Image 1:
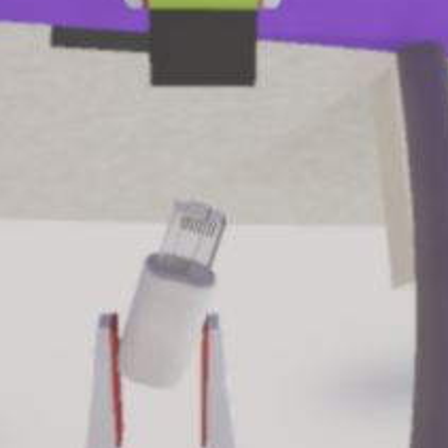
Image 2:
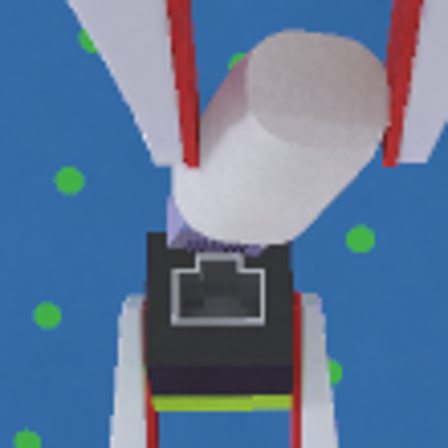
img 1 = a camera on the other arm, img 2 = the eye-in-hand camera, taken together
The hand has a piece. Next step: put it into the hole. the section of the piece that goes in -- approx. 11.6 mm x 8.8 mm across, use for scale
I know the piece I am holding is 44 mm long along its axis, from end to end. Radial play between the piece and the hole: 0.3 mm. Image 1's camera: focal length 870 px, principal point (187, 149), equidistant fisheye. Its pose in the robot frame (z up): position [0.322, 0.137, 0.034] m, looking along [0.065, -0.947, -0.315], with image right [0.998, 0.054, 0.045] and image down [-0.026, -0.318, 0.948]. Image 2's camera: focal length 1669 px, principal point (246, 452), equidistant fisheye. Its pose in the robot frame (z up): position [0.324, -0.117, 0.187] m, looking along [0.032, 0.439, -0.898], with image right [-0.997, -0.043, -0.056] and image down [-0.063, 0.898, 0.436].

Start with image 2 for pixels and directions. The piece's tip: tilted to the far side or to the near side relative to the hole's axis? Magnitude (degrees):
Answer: Far side, 5 degrees
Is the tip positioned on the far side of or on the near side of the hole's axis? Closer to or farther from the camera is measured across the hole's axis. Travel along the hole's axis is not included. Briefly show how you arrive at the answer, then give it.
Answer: Image 2: tip at (211, 227), hole at (218, 295)
Image 1: tip at (200, 211), hole at (202, 71)
Let g be the gap along the axis, d the offset away from image 2's camera, and s the offset to the right in image 2
s ≈ -0.1 mm
In image 2 it looks 8.7 mm out along the axis: 0.35 g + 0.94 d = 8.7
In image 1 it looks 30.9 mm out along the axis: 0.96 g - 0.3 d - 0.02 s = 30.9
Solving: g = 31.4 mm, d = -2.4 mm
=> Near side
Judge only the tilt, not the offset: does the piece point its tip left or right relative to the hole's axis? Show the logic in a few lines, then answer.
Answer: Tip at (211, 227)
30 mm back along its center line: (279, 140)
If it were straight, that would be at (202, 123)
The difference has a component of 75.5 px right
At about 9.1 px/mm, that's 75.5 / 9.1 = 8.3 mm
Its rear end leans asin(8.3 / 30) = 16° that way, so its tip points left
=> Left
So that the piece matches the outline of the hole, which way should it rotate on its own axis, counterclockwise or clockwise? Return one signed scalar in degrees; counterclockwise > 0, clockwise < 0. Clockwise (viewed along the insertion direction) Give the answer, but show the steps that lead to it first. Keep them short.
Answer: Across its tip, its midline runs from (167, 223) to (255, 232)
Matched to the hole, that would run from (167, 223) to (255, 232)
So it's rolled about 0°
=> 0
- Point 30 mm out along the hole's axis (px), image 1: (201, 200)
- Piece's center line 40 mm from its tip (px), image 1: (152, 356)
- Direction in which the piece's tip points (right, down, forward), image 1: [0.28, -0.91, -0.31]
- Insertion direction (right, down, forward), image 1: [0.00, -0.92, -0.38]
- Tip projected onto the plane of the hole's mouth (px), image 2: (219, 311)
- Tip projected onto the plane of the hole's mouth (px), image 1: (201, 75)
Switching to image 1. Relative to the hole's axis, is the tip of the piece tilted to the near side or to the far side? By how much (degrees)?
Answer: Far side, 4 degrees
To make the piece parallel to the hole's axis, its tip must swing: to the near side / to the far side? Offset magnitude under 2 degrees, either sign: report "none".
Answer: Near side
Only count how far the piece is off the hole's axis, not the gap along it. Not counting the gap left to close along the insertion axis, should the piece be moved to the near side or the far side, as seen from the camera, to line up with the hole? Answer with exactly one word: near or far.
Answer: far
